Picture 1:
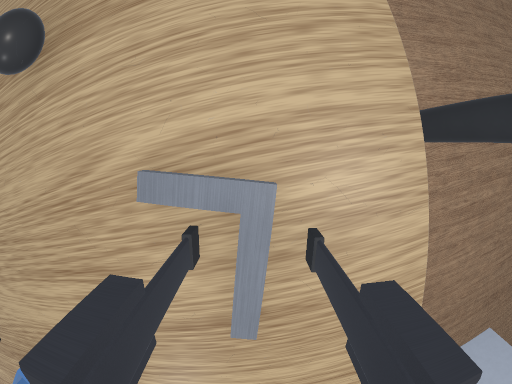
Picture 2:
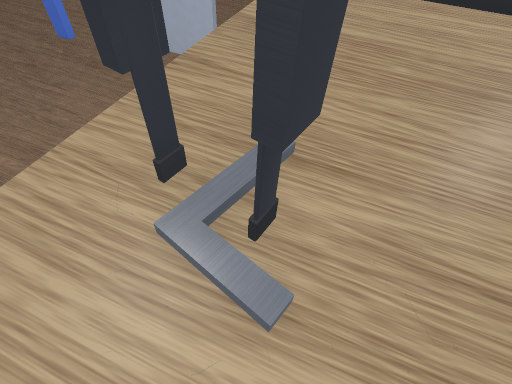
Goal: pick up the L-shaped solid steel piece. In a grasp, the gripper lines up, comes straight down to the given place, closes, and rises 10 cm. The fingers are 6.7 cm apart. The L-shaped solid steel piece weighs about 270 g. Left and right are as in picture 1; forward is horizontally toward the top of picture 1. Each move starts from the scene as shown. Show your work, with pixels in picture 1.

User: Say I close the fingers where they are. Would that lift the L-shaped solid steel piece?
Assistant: Open fingertips: (199, 241) and (306, 244)
Their height above the table: 0.6 cm
Way in: clear.
The fingers overlap it by 0.4 cm from their tips.
Width at the pads: 2.0 cm
Once gripped, the pads press on it head-on.
Weight: about 270 g
Center of mass: (228, 242), 1.5 cm horizontally from the middle of where it's gripped
The pads can hold that.
Answer: Yes

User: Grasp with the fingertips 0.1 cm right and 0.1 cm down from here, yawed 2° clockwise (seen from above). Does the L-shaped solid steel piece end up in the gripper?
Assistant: Open fingertips: (201, 240) and (307, 245)
Their height above the table: 0.6 cm
Way in: clear.
The fingers overlap it by 0.5 cm from their tips.
Width at the pads: 1.9 cm
Once gripped, the pads press on it head-on.
Weight: about 270 g
Center of mass: (228, 242), 1.5 cm horizontally from the middle of where it's gripped
The pads can hold that.
Answer: Yes.

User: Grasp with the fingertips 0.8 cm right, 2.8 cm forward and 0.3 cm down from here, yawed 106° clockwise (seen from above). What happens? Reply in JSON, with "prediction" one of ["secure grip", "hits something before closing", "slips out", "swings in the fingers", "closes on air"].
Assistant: Open fingertips: (250, 247) and (283, 144)
Their height above the table: 0.3 cm
Way in: a finger hits the L-shaped solid steel piece at (236, 256).
Answer: {"prediction": "hits something before closing"}

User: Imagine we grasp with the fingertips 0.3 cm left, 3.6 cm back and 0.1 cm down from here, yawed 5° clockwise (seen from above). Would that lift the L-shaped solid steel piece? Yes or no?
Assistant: Open fingertips: (199, 286) and (297, 296)
Their height above the table: 0.5 cm
Way in: clear.
The fingers overlap it by 0.5 cm from their tips.
Width at the pads: 1.8 cm
Once gripped, the pads press on it head-on.
Weight: about 270 g
Center of mass: (228, 242), 3.8 cm horizontally from the middle of where it's gripped
The pads can hold that.
Answer: Yes

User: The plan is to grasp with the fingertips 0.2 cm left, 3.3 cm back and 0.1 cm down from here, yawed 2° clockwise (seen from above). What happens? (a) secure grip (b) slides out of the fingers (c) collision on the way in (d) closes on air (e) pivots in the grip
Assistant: Open fingertips: (200, 285) and (300, 290)
Their height above the table: 0.6 cm
Way in: clear.
The fingers overlap it by 0.4 cm from their tips.
Width at the pads: 1.9 cm
Once gripped, the pads press on it head-on.
Weight: about 270 g
Center of mass: (228, 242), 3.5 cm horizontally from the middle of where it's gripped
The pads can hold that.
Answer: a

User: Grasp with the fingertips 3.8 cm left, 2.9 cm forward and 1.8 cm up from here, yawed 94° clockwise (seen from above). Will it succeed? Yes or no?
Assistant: Open fingertips: (180, 261) and (184, 139)
Their height above the table: 2.5 cm
Way in: clear.
Between the pads: nothing. They close 1.5 cm short of it.
Answer: No
